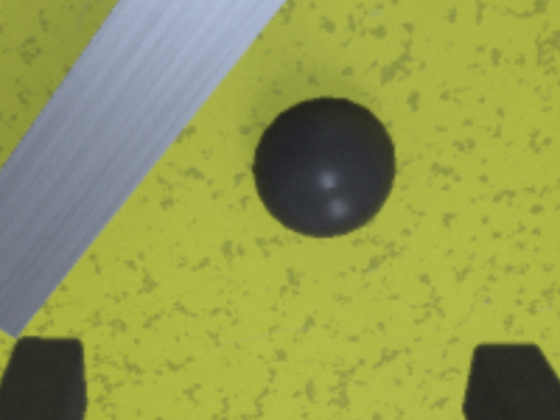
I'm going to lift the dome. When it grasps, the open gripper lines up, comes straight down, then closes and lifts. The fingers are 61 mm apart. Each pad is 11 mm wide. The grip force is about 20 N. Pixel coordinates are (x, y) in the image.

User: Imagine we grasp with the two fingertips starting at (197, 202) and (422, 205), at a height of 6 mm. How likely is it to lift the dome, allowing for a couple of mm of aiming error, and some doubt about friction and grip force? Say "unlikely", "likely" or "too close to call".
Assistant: too close to call
